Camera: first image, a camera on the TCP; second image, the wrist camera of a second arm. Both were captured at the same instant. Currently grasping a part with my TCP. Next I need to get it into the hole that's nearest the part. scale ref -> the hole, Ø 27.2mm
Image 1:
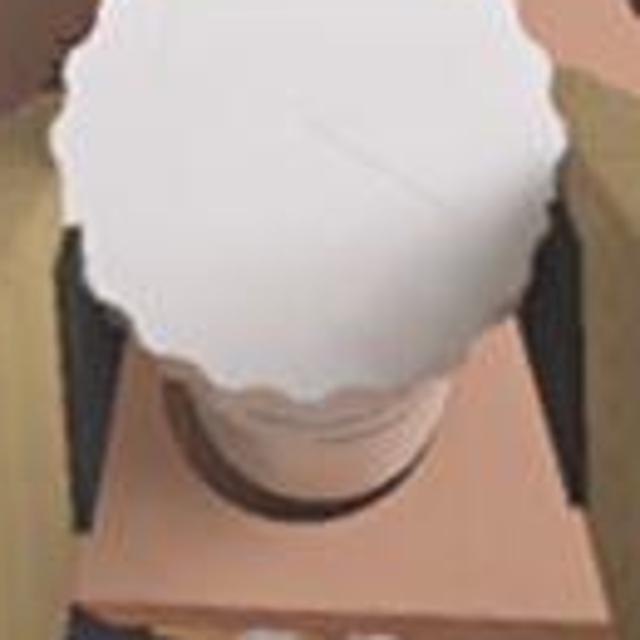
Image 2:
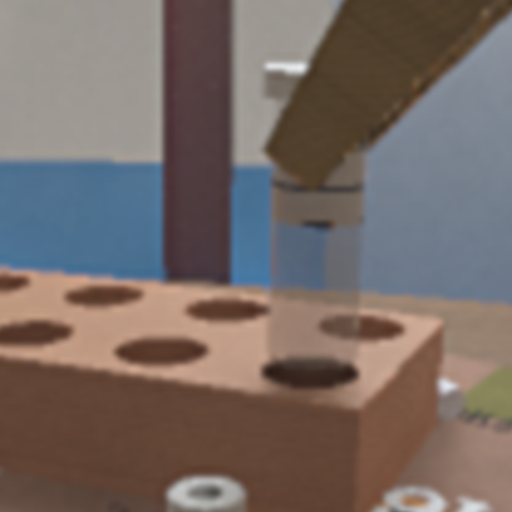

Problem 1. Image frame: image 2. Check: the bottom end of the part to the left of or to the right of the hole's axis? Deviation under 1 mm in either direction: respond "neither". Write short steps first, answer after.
Tip at (312, 357), hole at (310, 371)
Gap along the axis ≈ 3.7 mm
Pushed straight in, it lands at (312, 370)
Its miss has a component of 1.9 px right
Scale that way ≈ 3.7 px/mm
Offset = 1.9 / 3.7 = 0.5 mm
Answer: neither

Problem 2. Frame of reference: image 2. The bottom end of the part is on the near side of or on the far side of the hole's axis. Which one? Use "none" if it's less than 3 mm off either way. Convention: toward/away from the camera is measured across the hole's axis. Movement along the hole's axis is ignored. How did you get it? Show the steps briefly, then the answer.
Tip at (312, 357), hole at (310, 371)
Gap along the axis ≈ 3.7 mm
Pushed straight in, it lands at (312, 370)
Its miss has a component of 2.0 px to the far side
Scale that way ≈ 1.22 px/mm
Offset = 2.0 / 1.22 = 1.6 mm
Answer: none

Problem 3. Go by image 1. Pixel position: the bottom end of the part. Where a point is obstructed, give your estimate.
(319, 369)

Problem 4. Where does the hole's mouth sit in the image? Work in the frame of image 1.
(302, 376)

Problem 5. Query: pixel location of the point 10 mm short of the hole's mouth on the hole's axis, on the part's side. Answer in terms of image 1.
(300, 357)

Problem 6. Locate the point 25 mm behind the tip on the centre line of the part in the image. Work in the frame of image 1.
(316, 317)

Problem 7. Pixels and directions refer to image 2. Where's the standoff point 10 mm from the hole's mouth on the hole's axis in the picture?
(311, 336)

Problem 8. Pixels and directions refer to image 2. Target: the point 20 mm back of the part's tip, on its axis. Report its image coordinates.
(314, 285)

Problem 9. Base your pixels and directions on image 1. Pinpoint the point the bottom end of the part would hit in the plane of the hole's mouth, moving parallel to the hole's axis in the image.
(320, 376)

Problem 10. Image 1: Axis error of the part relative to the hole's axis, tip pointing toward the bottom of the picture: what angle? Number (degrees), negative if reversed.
0

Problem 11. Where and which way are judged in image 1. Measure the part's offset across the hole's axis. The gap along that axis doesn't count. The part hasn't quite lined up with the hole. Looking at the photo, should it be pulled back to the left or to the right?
It should be pulled back to the left.

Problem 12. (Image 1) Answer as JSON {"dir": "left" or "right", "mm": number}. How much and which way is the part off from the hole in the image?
{"dir": "right", "mm": 1.7}
